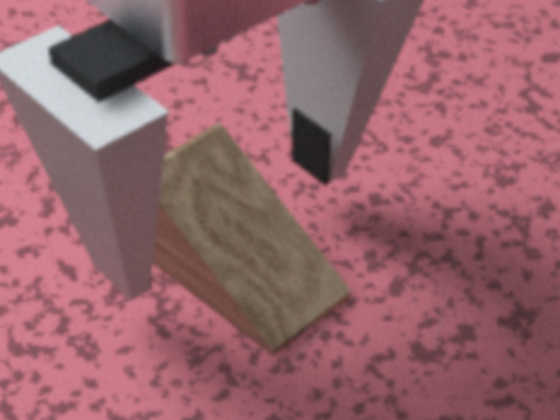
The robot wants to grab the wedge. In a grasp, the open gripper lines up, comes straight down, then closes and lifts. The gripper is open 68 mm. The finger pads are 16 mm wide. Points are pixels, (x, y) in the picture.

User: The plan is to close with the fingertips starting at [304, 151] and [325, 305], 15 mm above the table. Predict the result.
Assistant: It slips out of the fingers as they lift.
